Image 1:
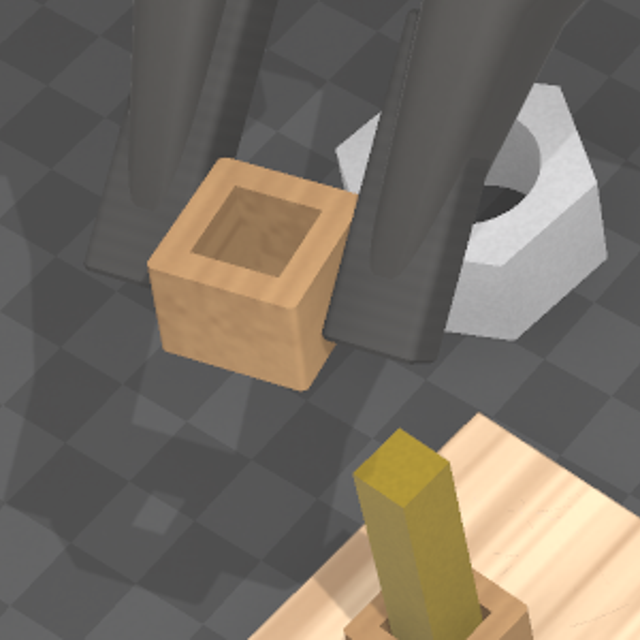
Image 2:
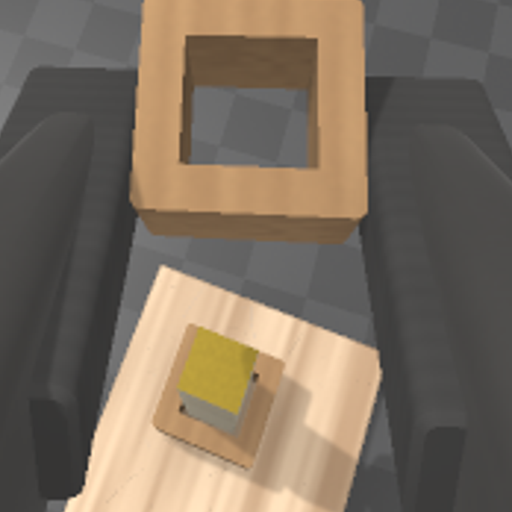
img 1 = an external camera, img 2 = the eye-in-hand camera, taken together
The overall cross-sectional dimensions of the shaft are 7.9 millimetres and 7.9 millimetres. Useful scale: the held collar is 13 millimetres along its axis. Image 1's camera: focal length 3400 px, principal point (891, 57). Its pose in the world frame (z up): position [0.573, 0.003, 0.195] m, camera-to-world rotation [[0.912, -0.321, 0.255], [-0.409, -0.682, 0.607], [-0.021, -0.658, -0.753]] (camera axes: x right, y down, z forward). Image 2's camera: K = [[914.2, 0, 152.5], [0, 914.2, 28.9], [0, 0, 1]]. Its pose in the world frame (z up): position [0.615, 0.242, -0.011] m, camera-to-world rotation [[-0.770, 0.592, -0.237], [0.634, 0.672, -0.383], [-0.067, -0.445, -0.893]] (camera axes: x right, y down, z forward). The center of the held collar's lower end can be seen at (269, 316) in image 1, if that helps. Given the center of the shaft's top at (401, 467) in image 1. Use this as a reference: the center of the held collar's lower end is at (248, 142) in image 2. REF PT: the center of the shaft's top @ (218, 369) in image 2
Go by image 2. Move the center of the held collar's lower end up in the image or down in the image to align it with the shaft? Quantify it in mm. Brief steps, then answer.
Leading end at (248, 142), shaft at (218, 369)
Gap along the axis ≈ 45.5 mm
Pushed straight on, it lands at (239, 259)
Its miss has a component of 109.1 px up in the image
Scale that way ≈ 8.15 px/mm
Offset = 109.1 / 8.15 = 13.4 mm
Final answer: 13.4 mm down

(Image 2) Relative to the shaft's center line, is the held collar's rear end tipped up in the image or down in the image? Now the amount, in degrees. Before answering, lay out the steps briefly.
Leading end at (248, 142)
10 mm back along its center line: (249, 110)
If it were straight, that would be at (252, 98)
The difference has a component of 11.5 px down in the image
At about 12.34 px/mm, that's 11.5 / 12.34 = 0.9 mm
Its rear end leans asin(0.9 / 10) = 5° that way, so its leading end points up in the image
Final answer: 5 deg down

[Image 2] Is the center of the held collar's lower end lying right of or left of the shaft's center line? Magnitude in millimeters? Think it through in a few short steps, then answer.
Leading end at (248, 142), shaft at (218, 369)
Gap along the axis ≈ 45.5 mm
Pushed straight on, it lands at (239, 259)
Its miss has a component of 25.3 px right
Scale that way ≈ 7.91 px/mm
Offset = 25.3 / 7.91 = 3.2 mm
Final answer: 3.2 mm right

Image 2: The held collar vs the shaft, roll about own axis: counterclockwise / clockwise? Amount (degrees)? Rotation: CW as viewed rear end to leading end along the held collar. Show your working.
Across its leading end, its midline runs from (152, 139) to (346, 146)
Matched to the shaft, that would run from (159, 110) to (341, 176)
So it's rolled about 18° counterclockwise
Final answer: 18 deg counterclockwise

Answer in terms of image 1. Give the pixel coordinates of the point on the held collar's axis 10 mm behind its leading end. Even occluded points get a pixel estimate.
(259, 250)

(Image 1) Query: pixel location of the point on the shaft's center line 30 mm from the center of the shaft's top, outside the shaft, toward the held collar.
(365, 311)

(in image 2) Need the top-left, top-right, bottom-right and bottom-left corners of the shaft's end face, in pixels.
(199, 326), (259, 350), (237, 414), (176, 388)

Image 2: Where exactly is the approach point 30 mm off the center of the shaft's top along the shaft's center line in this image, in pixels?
(216, 333)

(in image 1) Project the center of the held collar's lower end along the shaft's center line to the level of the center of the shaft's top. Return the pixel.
(332, 556)
